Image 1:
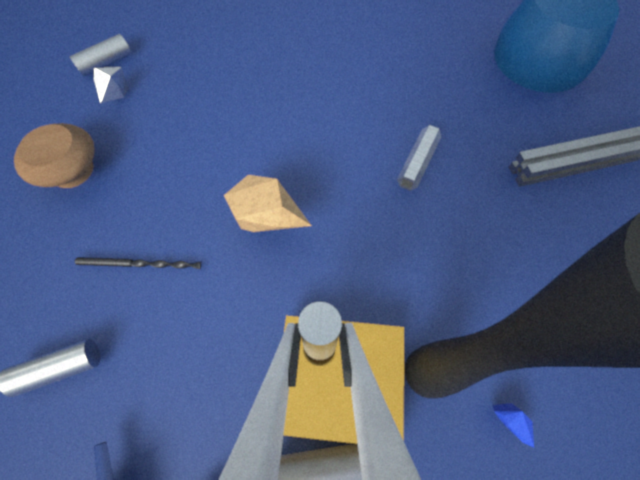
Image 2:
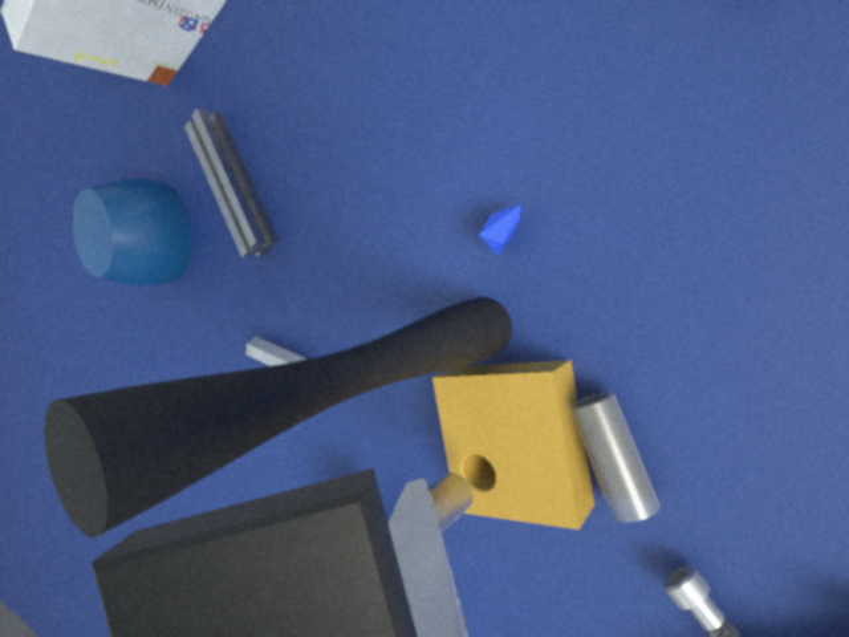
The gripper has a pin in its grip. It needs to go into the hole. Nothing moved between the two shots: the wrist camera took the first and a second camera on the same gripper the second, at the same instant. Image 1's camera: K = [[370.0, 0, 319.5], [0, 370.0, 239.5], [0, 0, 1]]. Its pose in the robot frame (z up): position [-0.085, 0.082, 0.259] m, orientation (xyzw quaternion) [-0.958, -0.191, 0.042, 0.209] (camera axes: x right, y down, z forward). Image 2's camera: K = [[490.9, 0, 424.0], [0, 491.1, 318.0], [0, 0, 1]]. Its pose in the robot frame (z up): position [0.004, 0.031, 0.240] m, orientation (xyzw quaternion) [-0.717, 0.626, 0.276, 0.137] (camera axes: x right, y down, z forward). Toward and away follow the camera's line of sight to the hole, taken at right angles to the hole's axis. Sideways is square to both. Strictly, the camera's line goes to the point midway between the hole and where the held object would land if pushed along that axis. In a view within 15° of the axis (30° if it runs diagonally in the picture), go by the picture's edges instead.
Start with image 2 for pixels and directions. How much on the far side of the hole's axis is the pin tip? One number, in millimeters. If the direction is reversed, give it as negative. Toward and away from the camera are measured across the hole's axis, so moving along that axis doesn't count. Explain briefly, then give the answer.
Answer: Tip at [456, 491], hole at [477, 473]
Gap along the axis ≈ 16.2 mm
Pushed straight in, it lands at [477, 473]
Its miss has a component of 0.0 px towards the camera
Scale that way ≈ 2.06 px/mm
Offset = 0.0 / 2.06 = 0.0 mm
=> 0.0

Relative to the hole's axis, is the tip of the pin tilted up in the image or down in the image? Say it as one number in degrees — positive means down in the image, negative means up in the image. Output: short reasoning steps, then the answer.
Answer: Tip at [456, 491]
10 mm back along its center line: [440, 504]
If it were straight, that would be at [441, 504]
The difference has a component of 0.0 px down in the image
At about 3.09 px/mm, that's 0.0 / 3.09 = 0.0 mm
Its rear end leans asin(0.0 / 10) = 0° that way
=> 0
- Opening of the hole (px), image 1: [320, 348]
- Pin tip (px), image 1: [320, 342]
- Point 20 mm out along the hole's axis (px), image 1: [320, 340]
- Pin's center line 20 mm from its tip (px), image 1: [319, 333]
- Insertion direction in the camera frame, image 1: [0.00, 0.42, 0.91]
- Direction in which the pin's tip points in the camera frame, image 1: [0.00, 0.42, 0.91]
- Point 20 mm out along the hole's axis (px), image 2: [450, 496]
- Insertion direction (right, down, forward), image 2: [0.57, -0.15, 0.81]
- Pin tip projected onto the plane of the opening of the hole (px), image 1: [320, 348]

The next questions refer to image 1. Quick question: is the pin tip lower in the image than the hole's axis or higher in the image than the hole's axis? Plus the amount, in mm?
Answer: 0.0 mm
